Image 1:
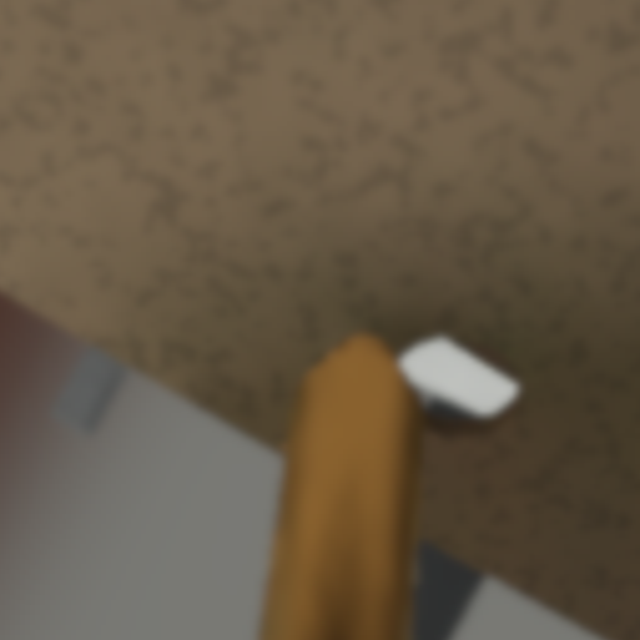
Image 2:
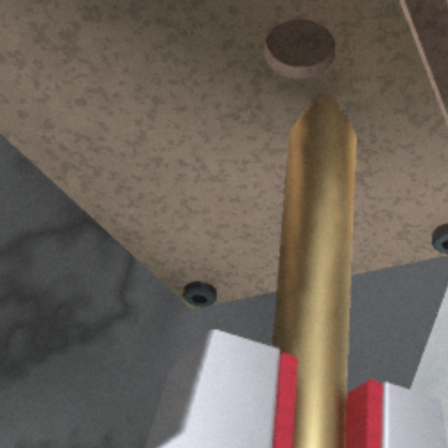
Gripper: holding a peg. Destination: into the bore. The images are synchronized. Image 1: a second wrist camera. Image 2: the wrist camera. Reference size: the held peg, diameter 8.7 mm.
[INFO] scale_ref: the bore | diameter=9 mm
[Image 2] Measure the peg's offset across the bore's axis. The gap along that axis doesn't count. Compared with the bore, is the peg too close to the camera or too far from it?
Too far

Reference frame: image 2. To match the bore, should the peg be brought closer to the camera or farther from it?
Closer

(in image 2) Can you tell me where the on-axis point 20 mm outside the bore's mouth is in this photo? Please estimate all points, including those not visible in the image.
[289, 180]

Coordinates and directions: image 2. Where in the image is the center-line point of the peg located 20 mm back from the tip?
[316, 235]

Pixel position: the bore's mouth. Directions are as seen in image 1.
[456, 389]

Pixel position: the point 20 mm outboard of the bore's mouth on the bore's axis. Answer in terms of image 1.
[446, 599]

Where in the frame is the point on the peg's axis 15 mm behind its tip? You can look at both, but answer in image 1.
[347, 515]

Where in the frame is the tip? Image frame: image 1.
[364, 359]

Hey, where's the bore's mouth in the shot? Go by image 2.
[299, 50]

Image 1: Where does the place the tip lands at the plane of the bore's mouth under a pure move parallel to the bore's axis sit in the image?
[366, 335]

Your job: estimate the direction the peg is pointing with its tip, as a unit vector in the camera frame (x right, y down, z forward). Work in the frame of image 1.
[0.06, -0.59, 0.81]

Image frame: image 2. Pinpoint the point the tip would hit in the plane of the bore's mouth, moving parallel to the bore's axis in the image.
[324, 93]

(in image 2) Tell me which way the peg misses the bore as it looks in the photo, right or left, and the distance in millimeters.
Right, 3.6 millimeters

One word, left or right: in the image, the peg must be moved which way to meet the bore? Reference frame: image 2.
left

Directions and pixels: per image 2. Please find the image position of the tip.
[324, 108]

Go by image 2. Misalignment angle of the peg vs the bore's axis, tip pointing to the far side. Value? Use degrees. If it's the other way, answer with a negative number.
0.0

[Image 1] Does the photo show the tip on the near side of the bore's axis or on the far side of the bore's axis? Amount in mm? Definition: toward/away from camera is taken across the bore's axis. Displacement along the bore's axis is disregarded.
4.2 mm to the near side

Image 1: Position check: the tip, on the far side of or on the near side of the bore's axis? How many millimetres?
4.2 mm to the near side
